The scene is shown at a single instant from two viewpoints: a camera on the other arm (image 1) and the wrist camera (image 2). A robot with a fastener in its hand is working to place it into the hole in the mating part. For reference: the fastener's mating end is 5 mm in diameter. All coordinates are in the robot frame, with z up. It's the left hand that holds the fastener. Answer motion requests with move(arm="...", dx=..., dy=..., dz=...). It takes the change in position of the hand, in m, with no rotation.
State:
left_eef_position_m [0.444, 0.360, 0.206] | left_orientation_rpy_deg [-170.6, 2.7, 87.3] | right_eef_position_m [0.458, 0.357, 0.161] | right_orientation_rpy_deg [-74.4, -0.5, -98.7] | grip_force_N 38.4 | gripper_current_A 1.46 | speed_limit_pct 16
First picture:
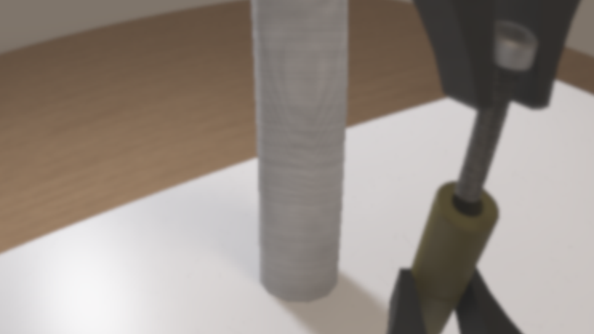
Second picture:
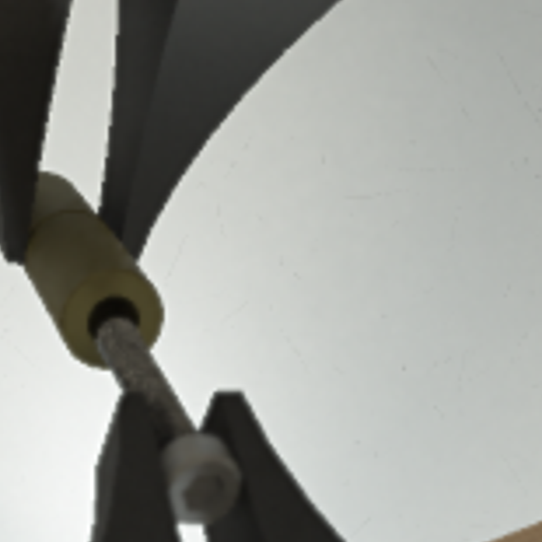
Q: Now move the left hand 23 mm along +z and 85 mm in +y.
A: move(arm="left", dx=0.000, dy=0.085, dz=0.023)
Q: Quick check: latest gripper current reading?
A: 1.46 A
